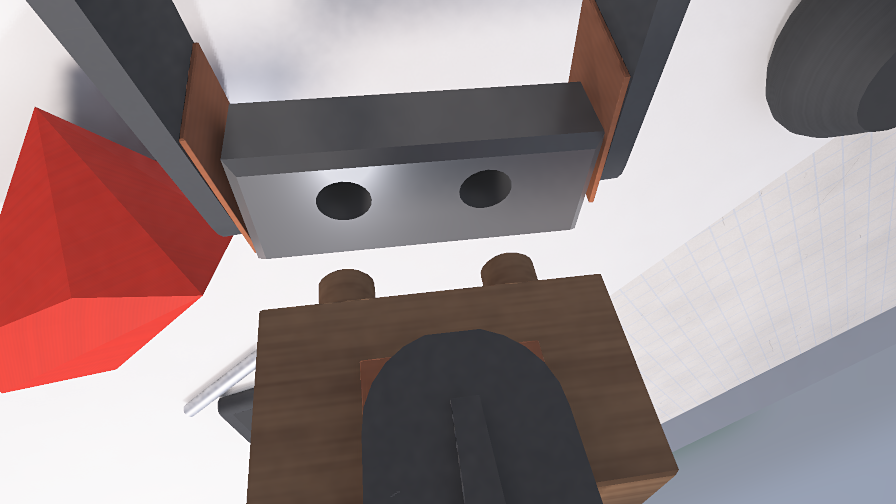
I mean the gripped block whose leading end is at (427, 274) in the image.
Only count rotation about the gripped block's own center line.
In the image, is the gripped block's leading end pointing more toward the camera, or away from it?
Away
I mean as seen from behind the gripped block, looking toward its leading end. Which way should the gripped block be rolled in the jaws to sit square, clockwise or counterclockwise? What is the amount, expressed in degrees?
Clockwise, 1°
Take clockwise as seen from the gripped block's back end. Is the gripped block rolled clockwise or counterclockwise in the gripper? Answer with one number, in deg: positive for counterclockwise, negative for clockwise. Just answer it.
1
